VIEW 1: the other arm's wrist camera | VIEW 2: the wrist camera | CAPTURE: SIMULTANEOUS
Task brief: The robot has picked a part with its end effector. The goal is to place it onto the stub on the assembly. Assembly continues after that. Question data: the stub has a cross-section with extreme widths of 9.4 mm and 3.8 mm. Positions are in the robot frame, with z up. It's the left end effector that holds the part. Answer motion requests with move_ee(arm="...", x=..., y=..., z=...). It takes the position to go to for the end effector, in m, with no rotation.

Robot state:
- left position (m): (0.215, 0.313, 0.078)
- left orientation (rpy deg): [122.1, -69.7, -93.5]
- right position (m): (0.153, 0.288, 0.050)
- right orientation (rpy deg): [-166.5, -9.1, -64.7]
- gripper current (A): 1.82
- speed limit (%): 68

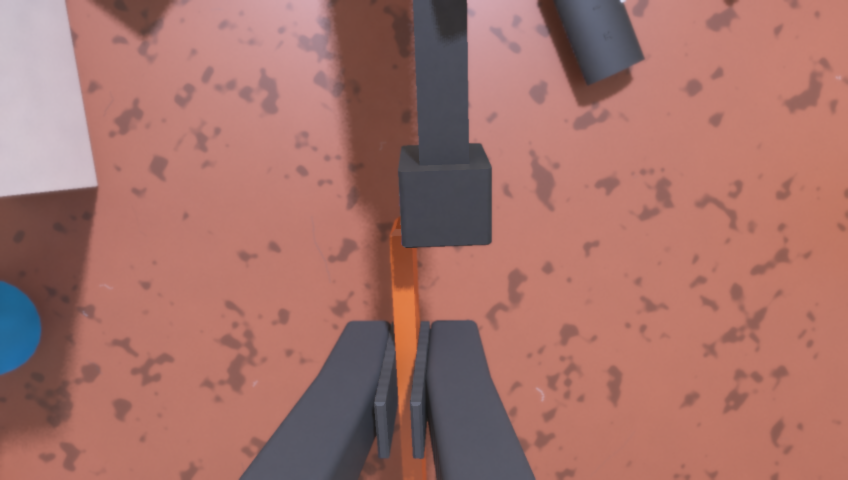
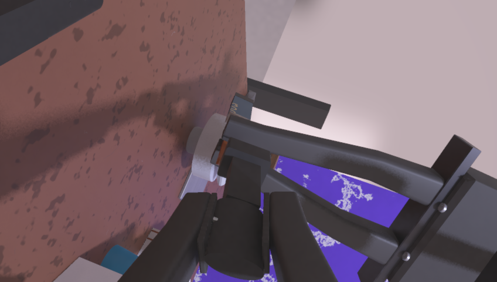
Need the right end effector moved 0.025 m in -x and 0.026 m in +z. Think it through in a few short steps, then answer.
Now at (0.153, 0.288, 0.050)
Move by (-0.025, 0.000, 0.026)
x: 0.153 - 0.025 = 0.128
y: 0.288 + 0.000 = 0.288
z: 0.050 + 0.026 = 0.076
Answer: move_ee(arm="right", x=0.128, y=0.288, z=0.076)
